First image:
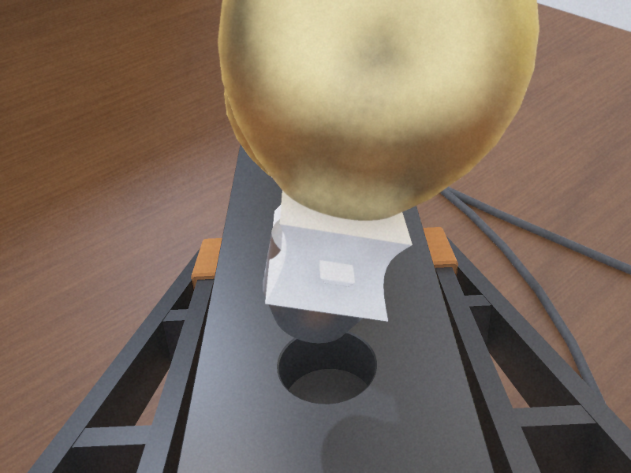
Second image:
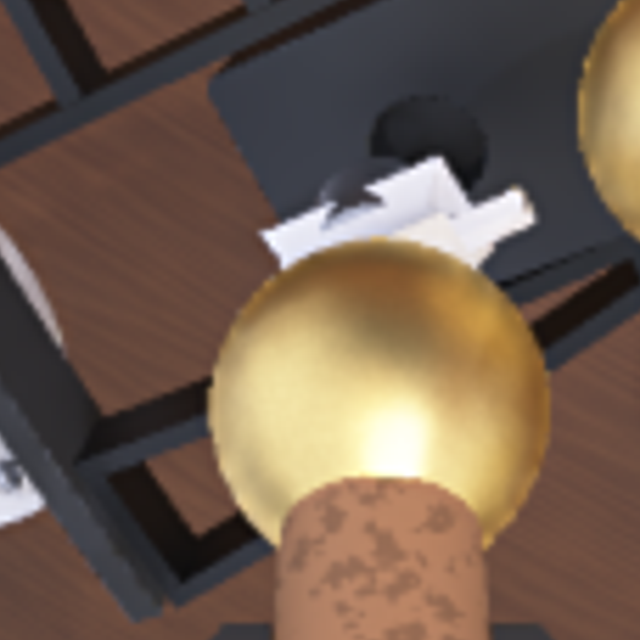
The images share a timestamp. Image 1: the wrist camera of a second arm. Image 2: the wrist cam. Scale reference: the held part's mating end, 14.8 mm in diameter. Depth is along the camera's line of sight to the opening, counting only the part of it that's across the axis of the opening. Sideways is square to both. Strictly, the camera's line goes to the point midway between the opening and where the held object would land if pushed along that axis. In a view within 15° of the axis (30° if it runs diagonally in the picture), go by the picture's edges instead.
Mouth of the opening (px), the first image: (326, 363)
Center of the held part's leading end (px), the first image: (311, 318)
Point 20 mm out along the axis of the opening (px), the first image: (321, 262)
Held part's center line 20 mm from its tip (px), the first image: (341, 189)
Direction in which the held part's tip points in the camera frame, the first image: [-0.19, 0.85, 0.49]
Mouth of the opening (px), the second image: (427, 151)
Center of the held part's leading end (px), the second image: (379, 191)
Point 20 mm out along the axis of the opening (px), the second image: (398, 222)
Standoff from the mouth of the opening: 12.8 mm
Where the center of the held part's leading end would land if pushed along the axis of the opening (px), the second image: (398, 149)
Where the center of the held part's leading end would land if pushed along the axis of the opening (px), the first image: (315, 380)

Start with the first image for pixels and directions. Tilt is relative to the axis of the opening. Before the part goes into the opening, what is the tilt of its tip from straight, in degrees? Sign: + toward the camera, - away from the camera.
+5°

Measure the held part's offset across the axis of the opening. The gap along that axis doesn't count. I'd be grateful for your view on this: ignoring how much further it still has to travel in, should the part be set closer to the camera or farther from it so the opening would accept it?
farther

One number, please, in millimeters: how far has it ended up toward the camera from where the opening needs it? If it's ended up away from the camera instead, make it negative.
+3.2 mm

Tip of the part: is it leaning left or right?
Left.

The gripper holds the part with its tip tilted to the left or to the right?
The tip is tilted to the left.
